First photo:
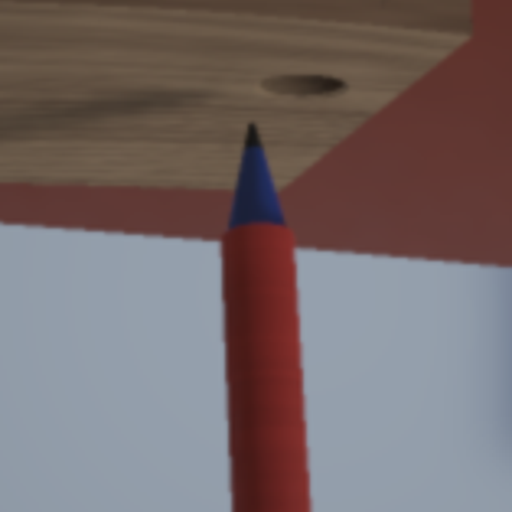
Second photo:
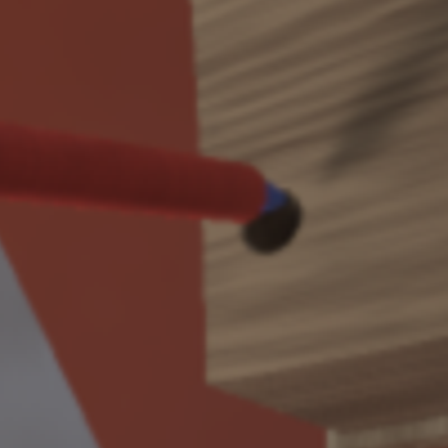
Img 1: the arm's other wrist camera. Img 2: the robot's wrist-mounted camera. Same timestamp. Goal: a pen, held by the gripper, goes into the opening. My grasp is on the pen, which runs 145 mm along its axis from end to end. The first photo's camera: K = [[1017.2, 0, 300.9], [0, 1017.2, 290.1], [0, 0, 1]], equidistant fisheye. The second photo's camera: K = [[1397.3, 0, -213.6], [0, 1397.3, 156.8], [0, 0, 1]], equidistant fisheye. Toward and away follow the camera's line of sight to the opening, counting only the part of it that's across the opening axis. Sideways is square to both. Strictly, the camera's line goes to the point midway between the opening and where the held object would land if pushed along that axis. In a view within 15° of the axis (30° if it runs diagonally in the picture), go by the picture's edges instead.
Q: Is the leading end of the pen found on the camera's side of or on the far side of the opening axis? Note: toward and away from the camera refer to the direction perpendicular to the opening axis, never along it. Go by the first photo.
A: Camera's side
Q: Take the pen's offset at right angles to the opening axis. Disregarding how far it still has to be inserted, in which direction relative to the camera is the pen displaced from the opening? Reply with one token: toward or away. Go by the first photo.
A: toward
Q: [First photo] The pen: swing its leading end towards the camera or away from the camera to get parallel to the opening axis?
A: Towards
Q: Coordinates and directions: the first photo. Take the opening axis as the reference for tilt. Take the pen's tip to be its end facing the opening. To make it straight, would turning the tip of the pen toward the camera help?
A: Yes
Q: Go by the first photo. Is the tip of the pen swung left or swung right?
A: It's swung left.
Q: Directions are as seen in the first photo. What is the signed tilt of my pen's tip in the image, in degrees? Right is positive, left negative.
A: -3°
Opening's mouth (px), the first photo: (301, 88)
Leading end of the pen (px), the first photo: (252, 124)
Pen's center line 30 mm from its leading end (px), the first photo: (266, 422)
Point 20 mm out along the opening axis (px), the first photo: (301, 284)
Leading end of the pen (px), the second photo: (289, 199)
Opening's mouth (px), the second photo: (270, 218)
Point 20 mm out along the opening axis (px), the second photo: (185, 169)
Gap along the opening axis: 4 mm
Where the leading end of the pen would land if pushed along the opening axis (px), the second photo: (304, 209)
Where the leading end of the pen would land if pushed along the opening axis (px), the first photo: (252, 85)
